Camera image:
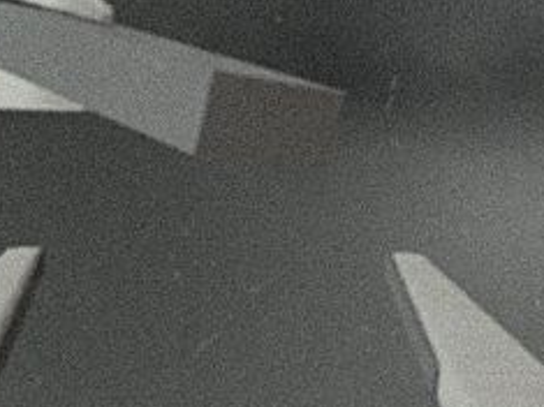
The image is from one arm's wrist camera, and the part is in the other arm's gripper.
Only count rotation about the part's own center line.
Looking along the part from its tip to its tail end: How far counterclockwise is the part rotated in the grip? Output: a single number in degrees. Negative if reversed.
-2
